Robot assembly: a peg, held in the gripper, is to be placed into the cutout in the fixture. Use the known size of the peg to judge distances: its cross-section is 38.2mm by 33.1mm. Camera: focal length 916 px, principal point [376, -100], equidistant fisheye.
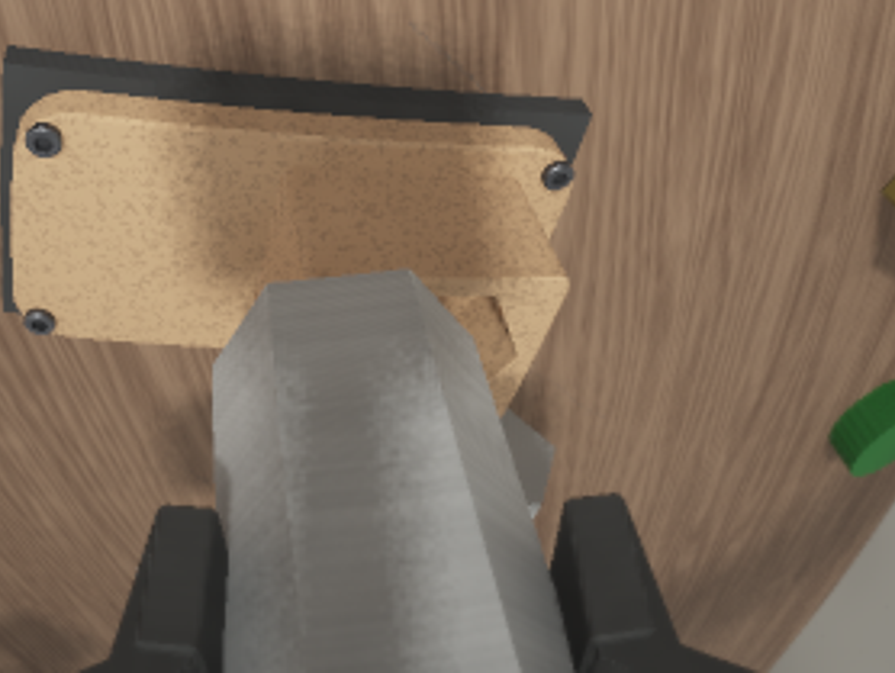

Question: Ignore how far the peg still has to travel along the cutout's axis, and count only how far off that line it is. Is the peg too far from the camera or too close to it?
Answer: Too close to the camera, by 23 mm.
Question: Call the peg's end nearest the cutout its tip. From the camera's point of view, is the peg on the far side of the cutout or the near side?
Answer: The near side
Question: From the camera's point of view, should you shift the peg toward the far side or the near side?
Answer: The far side
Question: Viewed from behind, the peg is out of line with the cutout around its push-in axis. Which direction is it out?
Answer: Counterclockwise
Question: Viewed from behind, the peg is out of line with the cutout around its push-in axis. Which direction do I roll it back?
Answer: Clockwise
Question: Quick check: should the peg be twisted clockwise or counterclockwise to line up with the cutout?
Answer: clockwise
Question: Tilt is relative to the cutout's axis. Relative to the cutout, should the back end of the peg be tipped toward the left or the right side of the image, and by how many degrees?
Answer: Toward the right side, 3 degrees
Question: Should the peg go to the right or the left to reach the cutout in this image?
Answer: The right
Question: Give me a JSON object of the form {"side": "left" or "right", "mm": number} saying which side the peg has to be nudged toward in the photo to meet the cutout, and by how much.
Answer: {"side": "right", "mm": 11}
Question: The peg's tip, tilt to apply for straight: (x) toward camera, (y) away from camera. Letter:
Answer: x
